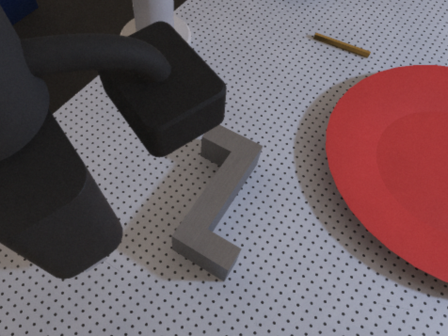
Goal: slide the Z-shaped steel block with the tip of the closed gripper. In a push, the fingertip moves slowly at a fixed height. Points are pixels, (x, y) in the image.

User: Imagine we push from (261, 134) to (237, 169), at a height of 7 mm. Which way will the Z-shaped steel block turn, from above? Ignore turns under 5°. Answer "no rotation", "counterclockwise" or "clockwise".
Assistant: no rotation
